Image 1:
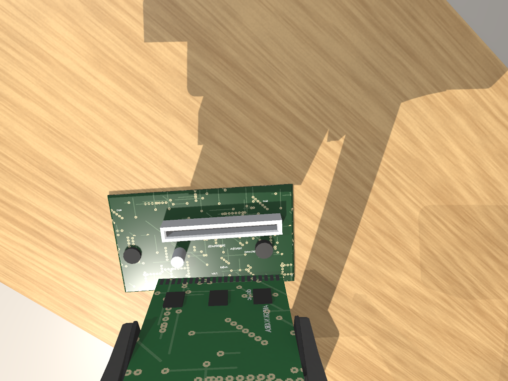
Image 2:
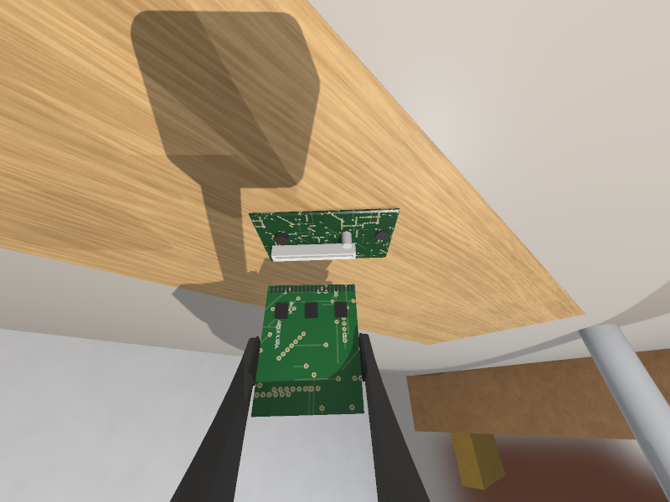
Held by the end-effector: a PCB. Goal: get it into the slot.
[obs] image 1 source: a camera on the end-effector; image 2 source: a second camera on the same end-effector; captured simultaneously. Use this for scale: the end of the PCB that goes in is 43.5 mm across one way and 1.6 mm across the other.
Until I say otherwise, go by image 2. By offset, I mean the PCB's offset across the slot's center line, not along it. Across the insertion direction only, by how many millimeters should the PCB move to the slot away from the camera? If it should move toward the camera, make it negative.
+8.1 mm
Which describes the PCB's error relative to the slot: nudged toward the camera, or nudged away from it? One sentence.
It's nudged toward the camera.
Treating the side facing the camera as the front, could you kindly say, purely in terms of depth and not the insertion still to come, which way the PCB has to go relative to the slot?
Toward the back
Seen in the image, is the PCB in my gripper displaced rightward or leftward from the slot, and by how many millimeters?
Leftward, 0.8 mm
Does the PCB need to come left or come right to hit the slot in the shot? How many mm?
Right, 0.8 mm
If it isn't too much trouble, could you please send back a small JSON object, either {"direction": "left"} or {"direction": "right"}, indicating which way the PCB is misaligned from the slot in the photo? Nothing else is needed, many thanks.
{"direction": "left"}
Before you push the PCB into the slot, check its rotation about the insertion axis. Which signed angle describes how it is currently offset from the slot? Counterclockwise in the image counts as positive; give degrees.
-2°
